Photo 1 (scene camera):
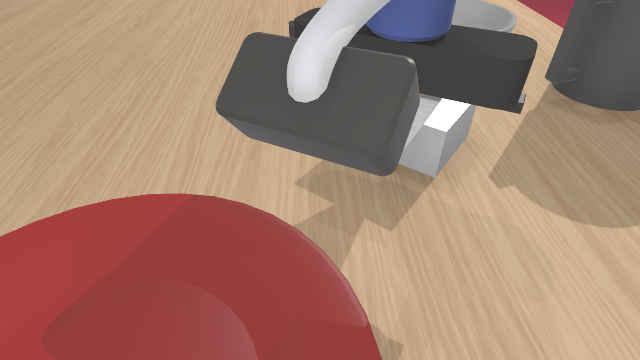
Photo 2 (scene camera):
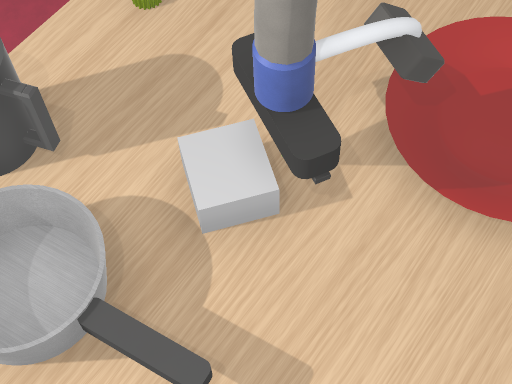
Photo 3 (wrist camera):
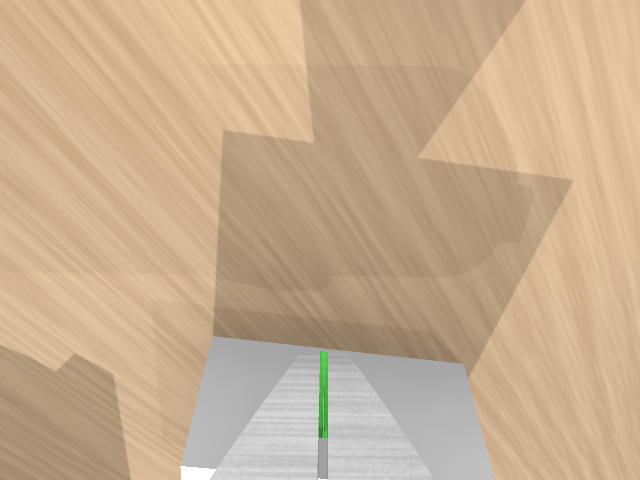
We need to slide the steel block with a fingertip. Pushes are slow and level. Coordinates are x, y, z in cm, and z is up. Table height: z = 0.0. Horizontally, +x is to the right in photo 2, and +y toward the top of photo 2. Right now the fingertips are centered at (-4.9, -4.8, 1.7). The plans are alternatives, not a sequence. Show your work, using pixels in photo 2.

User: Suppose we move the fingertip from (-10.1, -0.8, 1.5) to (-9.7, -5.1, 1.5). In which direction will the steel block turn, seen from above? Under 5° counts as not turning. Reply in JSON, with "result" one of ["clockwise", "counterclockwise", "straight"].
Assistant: Center of mass: (228, 175)
Path: (222, 119) to (226, 160)
The line of the push goes through the center of mass.
That leaves almost no lever to turn it.
Answer: {"result": "straight"}

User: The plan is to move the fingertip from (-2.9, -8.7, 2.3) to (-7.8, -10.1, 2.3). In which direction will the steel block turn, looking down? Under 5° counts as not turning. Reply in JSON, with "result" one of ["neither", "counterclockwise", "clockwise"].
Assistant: Center of mass: (228, 175)
Path: (309, 190) to (248, 206)
Looking along the push, its line passes 3.6 cm left of the center of mass.
Pushing on the left turns it clockwise.
Answer: {"result": "clockwise"}

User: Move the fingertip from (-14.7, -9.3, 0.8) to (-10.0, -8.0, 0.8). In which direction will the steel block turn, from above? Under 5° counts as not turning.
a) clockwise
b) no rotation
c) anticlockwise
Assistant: Center of mass: (228, 175)
Path: (163, 209) to (222, 194)
Looking along the push, its line passes 0.9 cm right of the center of mass.
Pushing on the right turns it counterclockwise.
Answer: c

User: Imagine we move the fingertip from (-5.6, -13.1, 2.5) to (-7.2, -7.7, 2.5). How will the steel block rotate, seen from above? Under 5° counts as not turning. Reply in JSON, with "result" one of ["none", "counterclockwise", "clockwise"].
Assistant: Center of mass: (228, 175)
Path: (276, 238) to (256, 179)
Looking along the push, its line passes 2.0 cm right of the center of mass.
Pushing on the right turns it counterclockwise.
Answer: {"result": "counterclockwise"}

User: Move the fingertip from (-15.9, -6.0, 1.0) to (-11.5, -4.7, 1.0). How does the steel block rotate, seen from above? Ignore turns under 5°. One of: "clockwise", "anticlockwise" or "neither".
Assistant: Center of mass: (228, 175)
Path: (151, 174) to (204, 160)
Looking along the push, its line passes 2.6 cm left of the center of mass.
Pushing on the left turns it clockwise.
Answer: clockwise

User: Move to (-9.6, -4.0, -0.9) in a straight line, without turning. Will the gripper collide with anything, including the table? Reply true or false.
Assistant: Path of the gripper's tip: (283, 154) to (229, 165)
Height above the table: 1.7 cm to -0.9 cm
After 1.2 cm, a finger hits the steel block at (256, 127).
Answer: true

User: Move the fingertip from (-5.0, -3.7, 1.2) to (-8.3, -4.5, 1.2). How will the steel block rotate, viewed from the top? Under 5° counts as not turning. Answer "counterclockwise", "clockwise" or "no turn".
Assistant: Center of mass: (228, 175)
Path: (281, 148) to (242, 156)
Looking along the push, its line passes 2.1 cm right of the center of mass.
Pushing on the right turns it counterclockwise.
Answer: counterclockwise

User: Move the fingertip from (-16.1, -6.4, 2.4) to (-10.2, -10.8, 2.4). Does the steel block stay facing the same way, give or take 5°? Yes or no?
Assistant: Center of mass: (228, 175)
Path: (146, 168) to (216, 215)
Looking along the push, its line passes 3.7 cm right of the center of mass.
Pushing on the right turns it counterclockwise.
Answer: No
